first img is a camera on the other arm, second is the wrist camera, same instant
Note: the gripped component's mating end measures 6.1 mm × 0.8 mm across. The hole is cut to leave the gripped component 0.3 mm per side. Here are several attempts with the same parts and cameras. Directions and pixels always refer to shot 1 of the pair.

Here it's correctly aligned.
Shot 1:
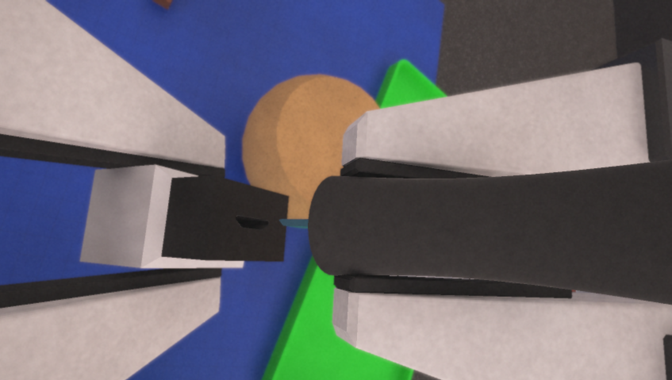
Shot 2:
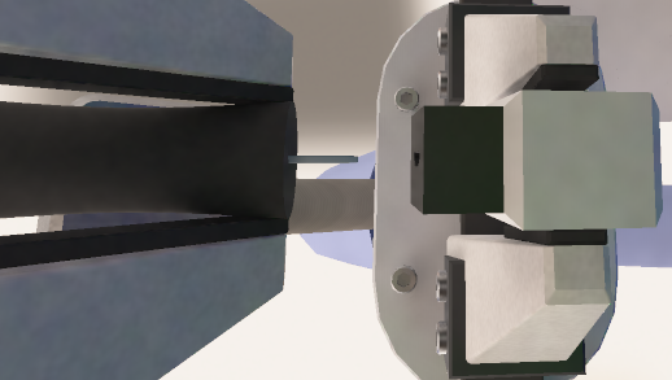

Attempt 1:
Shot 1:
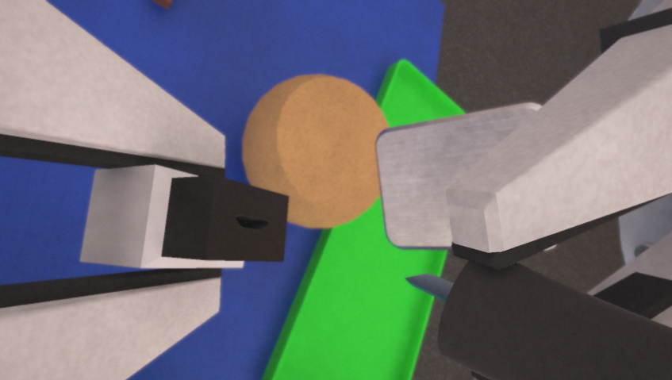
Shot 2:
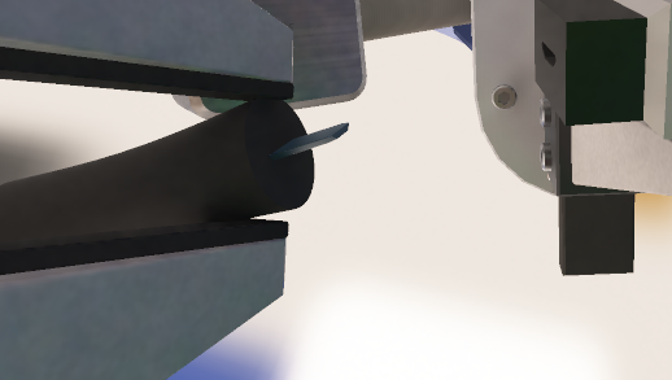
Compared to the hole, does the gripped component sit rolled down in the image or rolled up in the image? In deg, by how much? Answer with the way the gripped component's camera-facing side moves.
down, 8°
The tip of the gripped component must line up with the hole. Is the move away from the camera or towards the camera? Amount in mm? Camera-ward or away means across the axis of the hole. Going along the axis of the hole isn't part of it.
towards, 3.6 mm
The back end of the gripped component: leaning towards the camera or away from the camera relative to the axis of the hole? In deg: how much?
towards, 12°
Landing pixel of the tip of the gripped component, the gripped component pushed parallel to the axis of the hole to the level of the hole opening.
(266,265)

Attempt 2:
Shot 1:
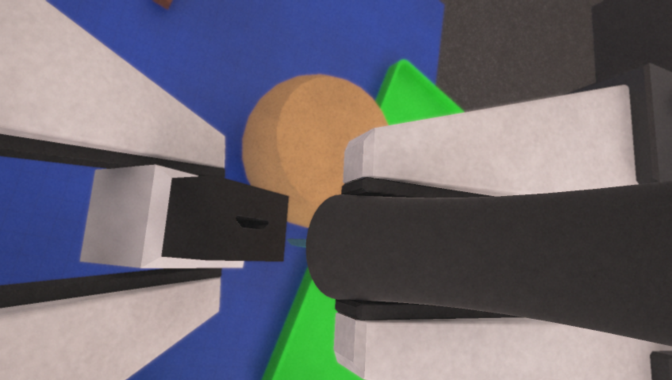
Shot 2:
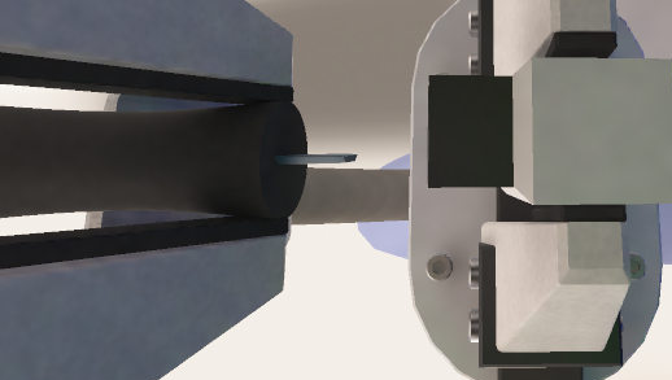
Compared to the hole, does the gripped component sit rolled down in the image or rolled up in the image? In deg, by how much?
up, 3°
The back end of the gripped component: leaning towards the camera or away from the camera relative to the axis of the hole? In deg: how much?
towards, 10°
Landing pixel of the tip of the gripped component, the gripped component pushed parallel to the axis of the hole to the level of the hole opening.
(252,241)

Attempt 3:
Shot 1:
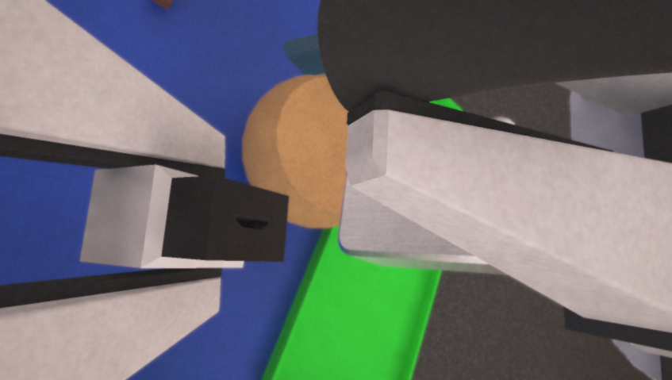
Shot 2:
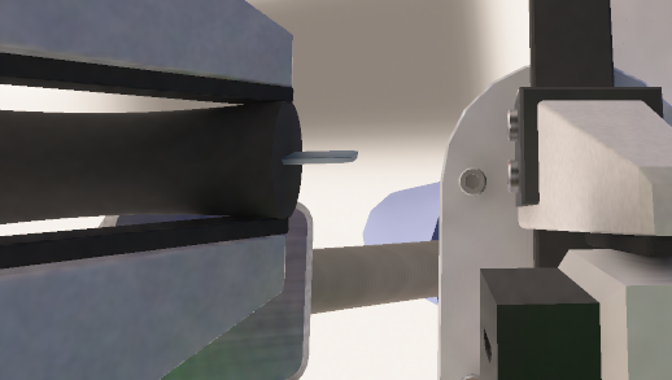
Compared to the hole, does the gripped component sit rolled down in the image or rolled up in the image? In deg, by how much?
up, 7°
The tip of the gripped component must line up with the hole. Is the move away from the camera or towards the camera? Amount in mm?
away, 5.2 mm
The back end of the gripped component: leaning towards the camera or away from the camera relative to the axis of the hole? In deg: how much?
towards, 2°
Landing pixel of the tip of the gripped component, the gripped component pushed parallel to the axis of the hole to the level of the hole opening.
(208,82)
